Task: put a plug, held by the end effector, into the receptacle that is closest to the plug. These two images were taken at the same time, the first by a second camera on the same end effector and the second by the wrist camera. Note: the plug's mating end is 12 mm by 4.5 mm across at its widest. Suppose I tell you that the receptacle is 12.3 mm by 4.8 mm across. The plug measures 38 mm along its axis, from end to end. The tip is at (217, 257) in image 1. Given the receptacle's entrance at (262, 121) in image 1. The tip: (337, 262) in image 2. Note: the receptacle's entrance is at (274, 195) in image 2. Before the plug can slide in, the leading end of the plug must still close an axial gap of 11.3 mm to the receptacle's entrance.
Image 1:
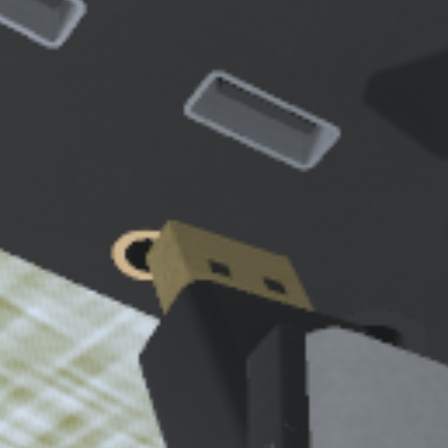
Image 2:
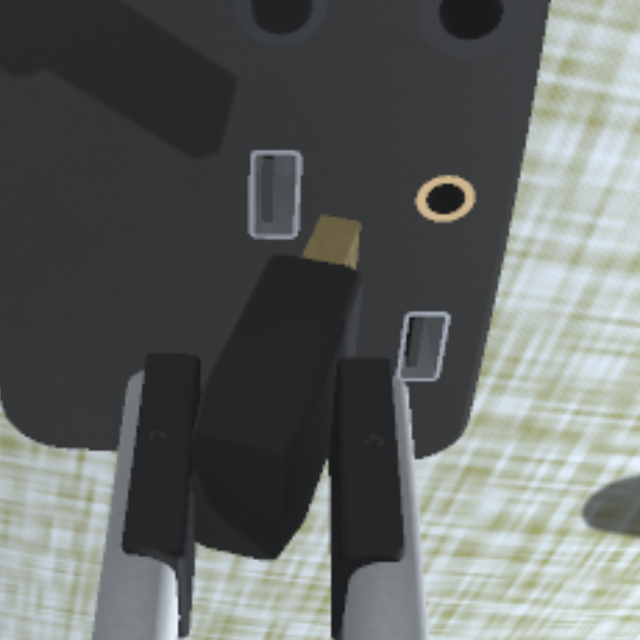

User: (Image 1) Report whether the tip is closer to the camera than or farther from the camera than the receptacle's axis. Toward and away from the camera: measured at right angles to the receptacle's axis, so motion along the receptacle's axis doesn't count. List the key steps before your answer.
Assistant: Image 1: tip at (217, 257), receptacle at (262, 121)
Image 2: tip at (337, 262), receptacle at (274, 195)
Let g be the gap along the axis, d the offset away from image 1's camera, and s the offset to the right in image 1
s ≈ -3.8 mm
In image 1 it looks 11.8 mm out along the axis: 0.65 g + 0.76 d + 0.02 s = 11.8
In image 2 it looks 7.3 mm out along the axis: 0.63 g - 0.39 d - 0.67 s = 7.3
Solving: g = 11.3 mm, d = 6.0 mm
So: Farther
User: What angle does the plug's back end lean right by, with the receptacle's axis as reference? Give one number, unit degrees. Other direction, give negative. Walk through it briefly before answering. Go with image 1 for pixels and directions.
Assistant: Tip at (217, 257)
10 mm back along its center line: (247, 329)
If it were straight, that would be at (215, 345)
The difference has a component of 31.6 px right
At about 12.7 px/mm, that's 31.6 / 12.7 = 2.5 mm
Its back end leans asin(2.5 / 10) = 14° that way, so its tip points left
So: 14
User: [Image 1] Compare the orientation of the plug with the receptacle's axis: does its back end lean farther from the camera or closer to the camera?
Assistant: Closer
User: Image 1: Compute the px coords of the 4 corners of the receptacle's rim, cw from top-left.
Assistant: (216, 74), (335, 131), (306, 165), (188, 110)
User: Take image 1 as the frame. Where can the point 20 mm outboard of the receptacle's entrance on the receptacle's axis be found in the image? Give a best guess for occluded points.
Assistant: (264, 284)
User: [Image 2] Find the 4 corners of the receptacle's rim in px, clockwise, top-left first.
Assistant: (255, 153), (297, 154), (293, 235), (253, 234)
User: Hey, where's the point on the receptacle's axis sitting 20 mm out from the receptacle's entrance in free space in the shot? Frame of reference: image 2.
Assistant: (272, 315)
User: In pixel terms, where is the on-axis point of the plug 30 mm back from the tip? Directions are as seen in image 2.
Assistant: (262, 439)
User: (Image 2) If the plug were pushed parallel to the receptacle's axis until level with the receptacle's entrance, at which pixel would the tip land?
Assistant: (334, 198)
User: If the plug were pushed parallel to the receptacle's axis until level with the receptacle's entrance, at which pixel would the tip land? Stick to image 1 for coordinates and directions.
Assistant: (219, 170)
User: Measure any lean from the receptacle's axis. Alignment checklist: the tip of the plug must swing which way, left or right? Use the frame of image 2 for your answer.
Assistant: left
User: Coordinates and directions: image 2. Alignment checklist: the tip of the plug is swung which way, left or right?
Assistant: right
